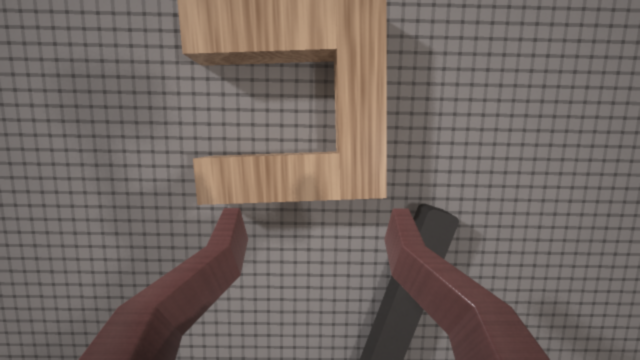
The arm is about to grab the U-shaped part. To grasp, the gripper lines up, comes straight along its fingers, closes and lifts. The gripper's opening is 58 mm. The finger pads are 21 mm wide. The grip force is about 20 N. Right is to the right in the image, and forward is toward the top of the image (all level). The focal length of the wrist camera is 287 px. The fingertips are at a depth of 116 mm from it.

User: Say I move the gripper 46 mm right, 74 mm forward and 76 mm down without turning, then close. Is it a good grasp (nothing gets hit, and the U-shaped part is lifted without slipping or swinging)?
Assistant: No

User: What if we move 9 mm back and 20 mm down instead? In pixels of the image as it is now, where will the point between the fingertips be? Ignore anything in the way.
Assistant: [316, 231]

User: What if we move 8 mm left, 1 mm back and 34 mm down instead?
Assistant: [300, 207]

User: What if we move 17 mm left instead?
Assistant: [275, 225]

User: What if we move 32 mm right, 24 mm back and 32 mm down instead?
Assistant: [376, 250]
